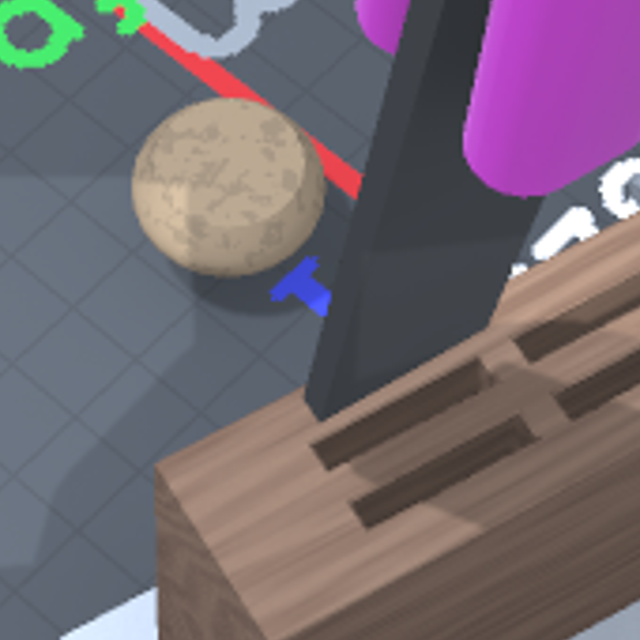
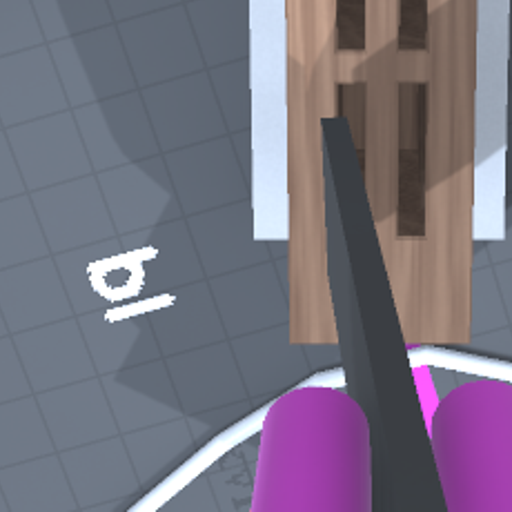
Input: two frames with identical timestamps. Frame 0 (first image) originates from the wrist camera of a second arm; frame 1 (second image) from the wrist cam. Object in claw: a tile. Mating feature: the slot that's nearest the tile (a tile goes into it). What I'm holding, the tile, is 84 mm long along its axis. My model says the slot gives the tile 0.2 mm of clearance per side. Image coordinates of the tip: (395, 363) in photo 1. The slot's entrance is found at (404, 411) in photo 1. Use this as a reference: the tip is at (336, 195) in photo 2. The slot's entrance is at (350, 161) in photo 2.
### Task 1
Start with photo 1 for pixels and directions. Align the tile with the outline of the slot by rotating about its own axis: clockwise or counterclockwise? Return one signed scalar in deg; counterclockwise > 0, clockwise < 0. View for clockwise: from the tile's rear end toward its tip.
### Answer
-2

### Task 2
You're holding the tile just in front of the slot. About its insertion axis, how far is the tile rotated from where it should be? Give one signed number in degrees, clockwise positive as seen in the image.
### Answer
-2°

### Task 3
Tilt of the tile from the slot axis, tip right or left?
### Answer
left

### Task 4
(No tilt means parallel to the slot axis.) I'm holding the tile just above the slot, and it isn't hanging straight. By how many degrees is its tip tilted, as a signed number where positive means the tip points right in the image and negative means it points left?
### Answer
-4°

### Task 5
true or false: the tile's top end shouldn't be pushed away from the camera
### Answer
false

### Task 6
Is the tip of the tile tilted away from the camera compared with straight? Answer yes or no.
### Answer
yes

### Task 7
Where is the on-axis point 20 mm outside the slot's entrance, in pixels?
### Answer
(425, 312)

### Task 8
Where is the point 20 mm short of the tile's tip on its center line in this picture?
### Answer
(427, 272)

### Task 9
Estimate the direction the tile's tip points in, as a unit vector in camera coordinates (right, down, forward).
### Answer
[-0.03, 0.22, 0.98]

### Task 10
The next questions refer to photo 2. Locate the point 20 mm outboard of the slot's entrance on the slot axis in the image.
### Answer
(348, 222)

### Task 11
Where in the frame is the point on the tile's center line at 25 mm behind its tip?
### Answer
(354, 282)

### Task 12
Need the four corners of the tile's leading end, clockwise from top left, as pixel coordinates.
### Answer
(320, 117), (346, 115), (352, 272), (327, 274)

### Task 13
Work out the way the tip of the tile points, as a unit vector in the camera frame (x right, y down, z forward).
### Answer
[-0.12, -0.23, 0.97]

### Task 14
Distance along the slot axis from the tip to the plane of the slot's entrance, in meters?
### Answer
0.0088 m

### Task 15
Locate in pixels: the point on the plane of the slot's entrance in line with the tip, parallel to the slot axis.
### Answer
(338, 170)

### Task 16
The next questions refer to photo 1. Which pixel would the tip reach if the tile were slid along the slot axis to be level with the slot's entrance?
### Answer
(386, 405)

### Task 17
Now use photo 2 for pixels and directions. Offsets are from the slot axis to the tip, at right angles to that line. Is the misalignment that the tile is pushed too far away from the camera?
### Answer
Yes

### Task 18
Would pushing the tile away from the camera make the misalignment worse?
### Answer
Yes
